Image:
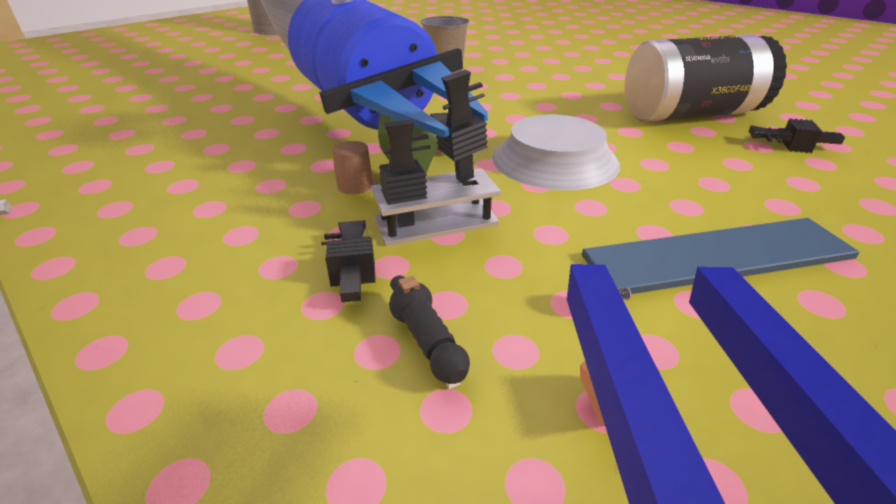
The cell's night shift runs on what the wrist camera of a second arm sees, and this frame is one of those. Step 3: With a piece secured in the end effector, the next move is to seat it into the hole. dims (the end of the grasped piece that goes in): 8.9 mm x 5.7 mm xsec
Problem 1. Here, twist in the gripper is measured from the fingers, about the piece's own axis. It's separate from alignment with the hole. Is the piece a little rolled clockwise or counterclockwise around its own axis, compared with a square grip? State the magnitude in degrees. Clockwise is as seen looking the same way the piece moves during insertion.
Hard to tell from this view: probably between 4.0 degrees clockwise and 26.0 degrees counterclockwise. I'd look again from closer, or from another side.

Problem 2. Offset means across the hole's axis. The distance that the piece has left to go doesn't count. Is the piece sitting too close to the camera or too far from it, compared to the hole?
Too far

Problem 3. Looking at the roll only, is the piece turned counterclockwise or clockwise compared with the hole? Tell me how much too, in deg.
Unclear from this view: probably between 4.0 degrees counterclockwise and 35.0 degrees counterclockwise. I'd look again from closer, or from another side.

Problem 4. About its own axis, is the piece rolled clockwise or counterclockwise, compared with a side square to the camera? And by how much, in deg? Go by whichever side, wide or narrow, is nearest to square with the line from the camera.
Can't tell exactly from this view: somewhere between 24.0 degrees counterclockwise and 54.0 degrees counterclockwise. A closer look or another angle would help.

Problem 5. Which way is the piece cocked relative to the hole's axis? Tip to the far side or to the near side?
far side

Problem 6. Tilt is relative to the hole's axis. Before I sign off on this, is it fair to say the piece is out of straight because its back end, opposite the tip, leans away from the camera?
No

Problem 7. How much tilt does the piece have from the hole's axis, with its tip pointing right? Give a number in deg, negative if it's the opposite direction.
5.0
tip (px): (465, 178)
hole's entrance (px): (470, 183)
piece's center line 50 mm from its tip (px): (457, 94)
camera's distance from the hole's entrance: 28.5 cm
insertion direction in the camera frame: [0.01, 0.81, 0.59]
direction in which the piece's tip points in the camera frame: [0.10, 0.75, 0.66]
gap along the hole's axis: 1 mm
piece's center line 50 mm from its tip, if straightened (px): (466, 91)
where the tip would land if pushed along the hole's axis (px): (465, 180)
